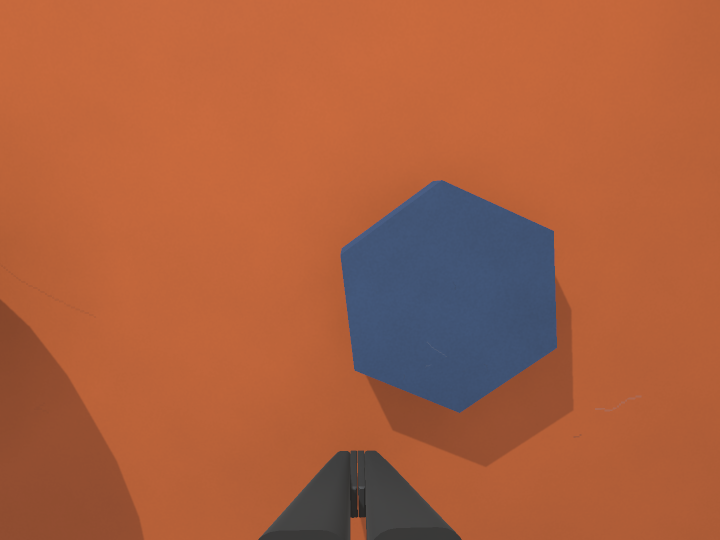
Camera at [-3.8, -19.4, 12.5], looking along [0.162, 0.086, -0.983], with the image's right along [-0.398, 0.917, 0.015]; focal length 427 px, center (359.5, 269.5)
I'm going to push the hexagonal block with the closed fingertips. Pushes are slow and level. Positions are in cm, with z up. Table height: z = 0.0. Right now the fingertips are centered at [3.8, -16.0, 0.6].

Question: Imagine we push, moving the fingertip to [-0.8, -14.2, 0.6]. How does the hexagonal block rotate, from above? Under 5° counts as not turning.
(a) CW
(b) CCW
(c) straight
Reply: b
